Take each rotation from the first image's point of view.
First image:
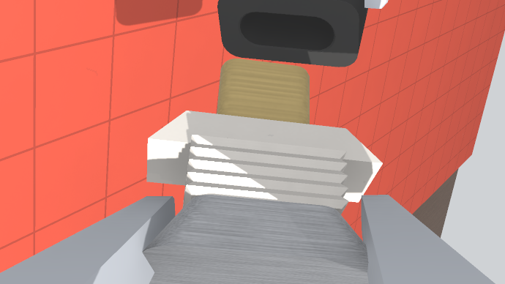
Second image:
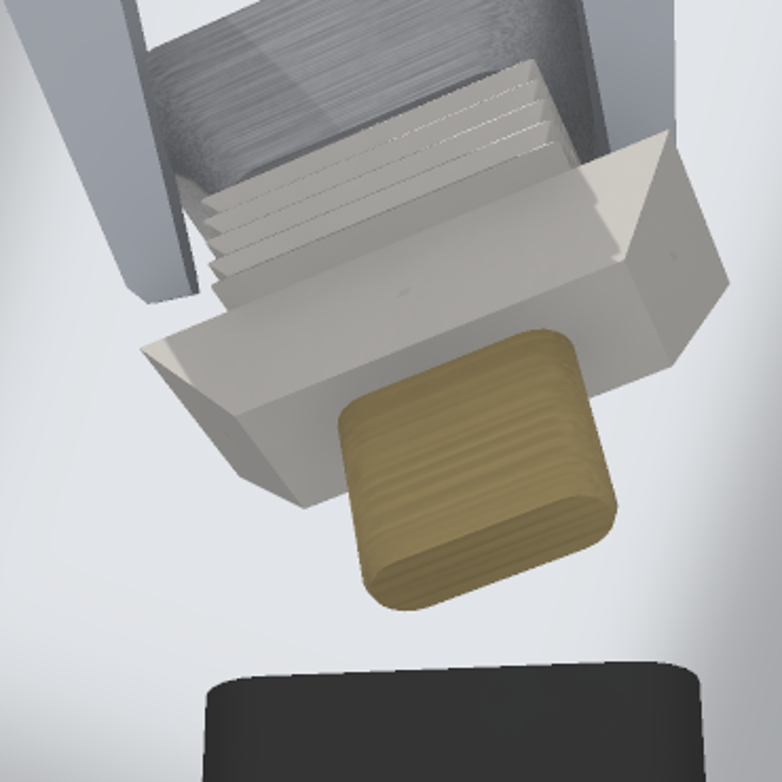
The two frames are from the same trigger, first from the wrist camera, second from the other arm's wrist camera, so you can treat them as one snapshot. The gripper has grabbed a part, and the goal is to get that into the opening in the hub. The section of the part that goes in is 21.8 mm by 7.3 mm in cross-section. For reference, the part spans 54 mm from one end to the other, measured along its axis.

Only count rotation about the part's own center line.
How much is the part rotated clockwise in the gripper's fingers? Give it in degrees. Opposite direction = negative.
14

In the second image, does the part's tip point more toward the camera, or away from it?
Toward
